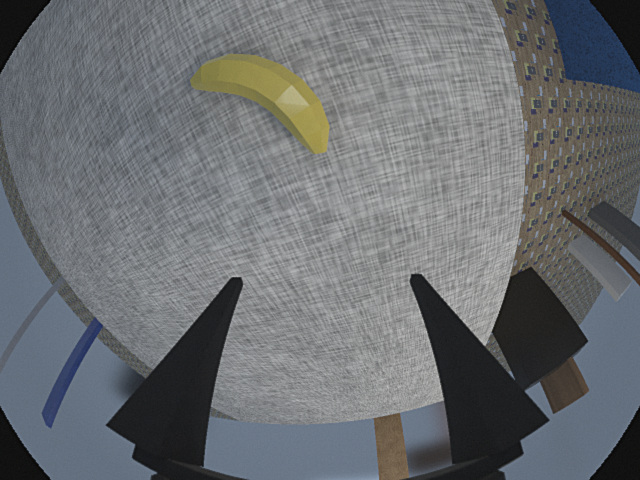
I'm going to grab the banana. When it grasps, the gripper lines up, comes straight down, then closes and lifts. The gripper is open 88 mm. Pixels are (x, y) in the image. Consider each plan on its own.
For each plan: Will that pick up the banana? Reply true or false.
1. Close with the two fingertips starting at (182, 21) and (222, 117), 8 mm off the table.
false
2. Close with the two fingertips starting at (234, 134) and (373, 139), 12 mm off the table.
false
